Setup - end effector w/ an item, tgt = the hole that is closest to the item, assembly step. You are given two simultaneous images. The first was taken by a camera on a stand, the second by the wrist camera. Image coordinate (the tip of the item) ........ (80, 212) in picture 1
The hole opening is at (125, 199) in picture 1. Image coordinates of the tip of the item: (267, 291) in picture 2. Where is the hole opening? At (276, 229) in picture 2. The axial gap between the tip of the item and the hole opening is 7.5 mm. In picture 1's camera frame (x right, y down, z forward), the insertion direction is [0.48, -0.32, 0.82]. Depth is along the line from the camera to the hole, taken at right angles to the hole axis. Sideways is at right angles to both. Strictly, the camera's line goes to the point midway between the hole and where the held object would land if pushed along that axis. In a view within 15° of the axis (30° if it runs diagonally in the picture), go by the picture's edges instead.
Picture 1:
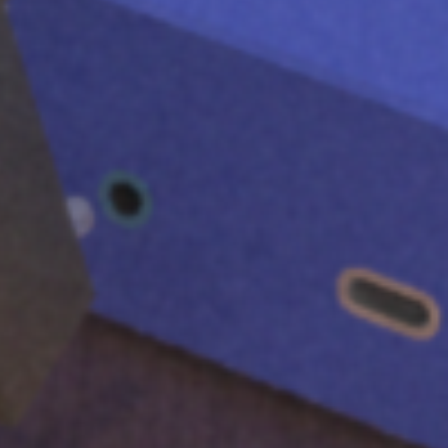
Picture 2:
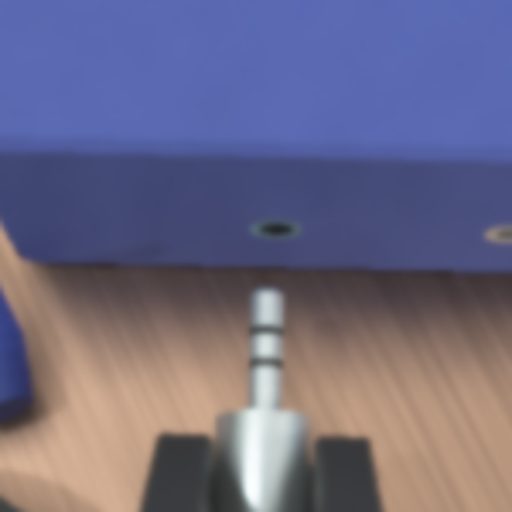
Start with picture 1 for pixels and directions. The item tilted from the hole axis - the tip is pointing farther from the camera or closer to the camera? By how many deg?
0°
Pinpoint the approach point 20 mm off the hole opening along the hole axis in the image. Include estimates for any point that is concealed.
(18, 279)
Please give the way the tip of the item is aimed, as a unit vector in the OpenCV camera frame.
[0.48, -0.32, 0.82]
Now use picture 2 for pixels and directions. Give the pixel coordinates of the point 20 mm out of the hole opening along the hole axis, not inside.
(272, 408)
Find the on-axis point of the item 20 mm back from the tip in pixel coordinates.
(262, 477)
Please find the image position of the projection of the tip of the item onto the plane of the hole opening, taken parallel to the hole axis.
(268, 224)
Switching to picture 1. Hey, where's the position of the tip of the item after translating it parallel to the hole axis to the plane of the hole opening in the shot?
(120, 182)
